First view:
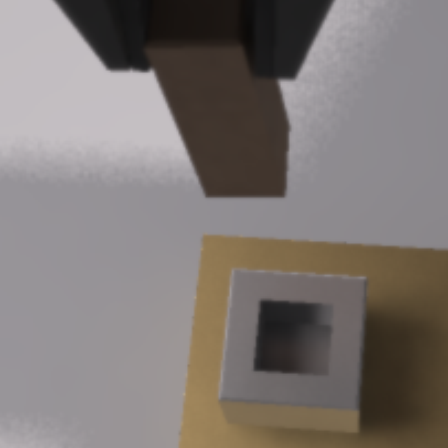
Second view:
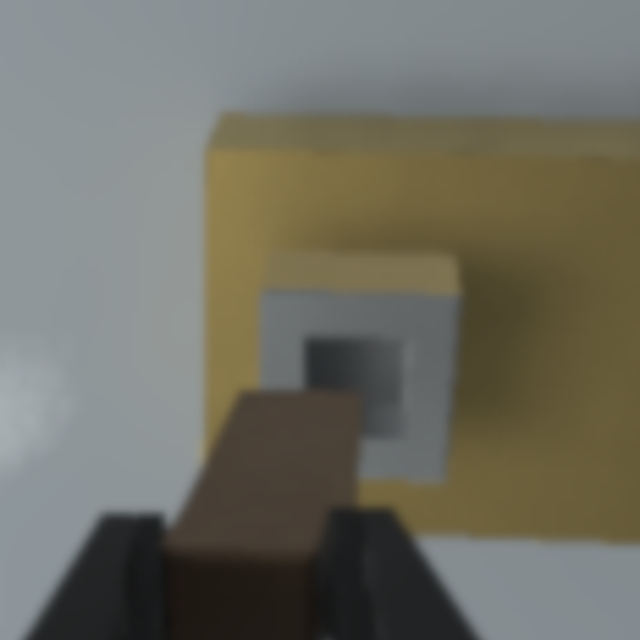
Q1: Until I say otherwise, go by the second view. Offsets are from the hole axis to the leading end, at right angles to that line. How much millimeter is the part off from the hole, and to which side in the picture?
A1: 5 mm to the left

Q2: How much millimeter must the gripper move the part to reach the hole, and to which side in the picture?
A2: 5 mm to the right

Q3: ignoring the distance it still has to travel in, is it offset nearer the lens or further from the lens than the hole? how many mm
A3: nearer the lens, 10 mm

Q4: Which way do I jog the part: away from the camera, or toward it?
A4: away

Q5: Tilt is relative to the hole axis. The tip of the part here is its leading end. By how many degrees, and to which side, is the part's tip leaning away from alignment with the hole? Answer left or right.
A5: 5 degrees, right

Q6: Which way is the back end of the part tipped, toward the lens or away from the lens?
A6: Toward the lens

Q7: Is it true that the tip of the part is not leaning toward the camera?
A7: Yes
